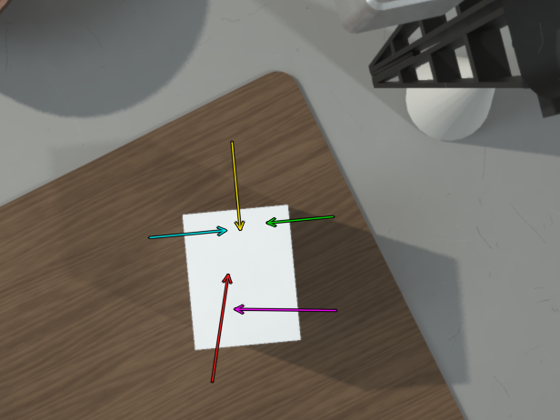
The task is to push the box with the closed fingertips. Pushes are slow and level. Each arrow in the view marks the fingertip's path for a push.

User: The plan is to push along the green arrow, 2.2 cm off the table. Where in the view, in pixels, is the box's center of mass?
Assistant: (243, 272)

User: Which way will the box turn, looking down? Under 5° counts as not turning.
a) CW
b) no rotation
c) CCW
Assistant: c
